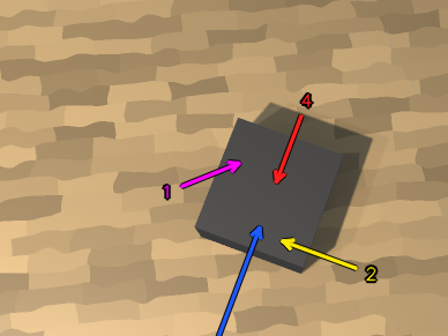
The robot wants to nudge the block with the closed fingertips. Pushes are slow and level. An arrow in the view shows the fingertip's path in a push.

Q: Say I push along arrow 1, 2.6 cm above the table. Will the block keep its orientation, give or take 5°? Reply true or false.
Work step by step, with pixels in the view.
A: The push goes from [182, 186] to [239, 163].
In the view, it goes mostly right.
The center of mass is at [270, 197].
The push's line passes above the center of mass.
Pushing right, above the center of mass, turns it clockwise.
Answer: false
